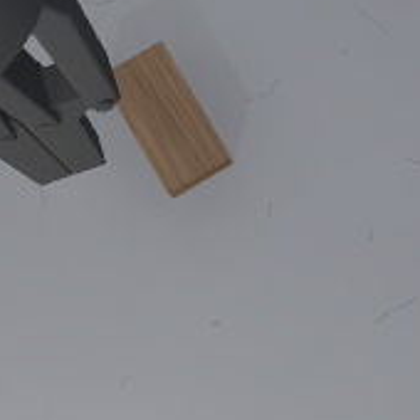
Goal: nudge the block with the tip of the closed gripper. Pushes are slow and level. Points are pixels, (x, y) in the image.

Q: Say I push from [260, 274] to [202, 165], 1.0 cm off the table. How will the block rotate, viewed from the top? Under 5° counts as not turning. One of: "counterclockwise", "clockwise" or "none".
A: none
